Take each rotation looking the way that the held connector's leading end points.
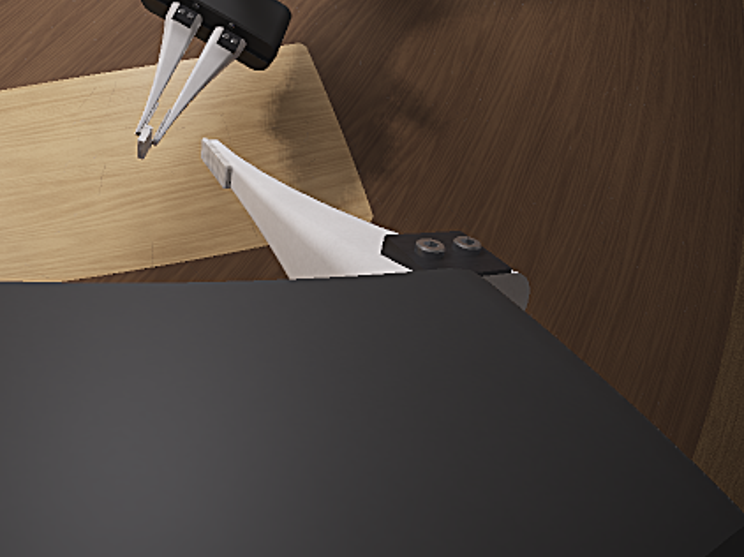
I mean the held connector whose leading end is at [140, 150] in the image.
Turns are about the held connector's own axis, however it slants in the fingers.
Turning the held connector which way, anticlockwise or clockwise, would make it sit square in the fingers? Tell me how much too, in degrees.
Anticlockwise, 16°
